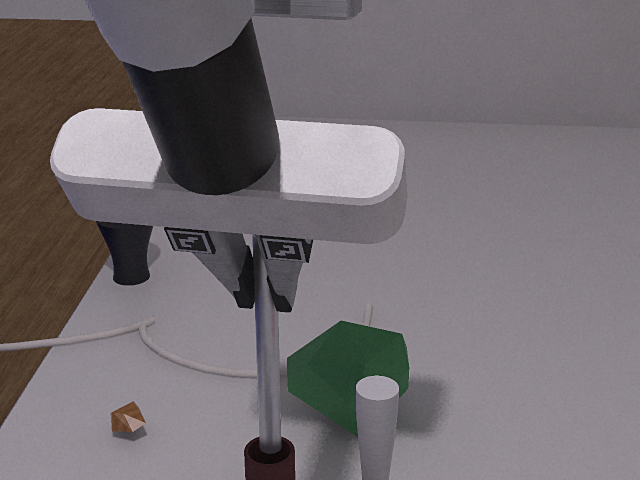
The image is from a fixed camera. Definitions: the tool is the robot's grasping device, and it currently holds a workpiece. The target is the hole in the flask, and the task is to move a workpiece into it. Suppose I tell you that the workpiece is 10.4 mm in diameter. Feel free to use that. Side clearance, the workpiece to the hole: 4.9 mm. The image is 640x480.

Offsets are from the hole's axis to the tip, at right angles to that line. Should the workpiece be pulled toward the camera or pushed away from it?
pulled
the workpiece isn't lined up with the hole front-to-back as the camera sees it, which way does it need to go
forward, toward the camera
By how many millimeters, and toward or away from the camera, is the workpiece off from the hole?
2 mm away from the camera.
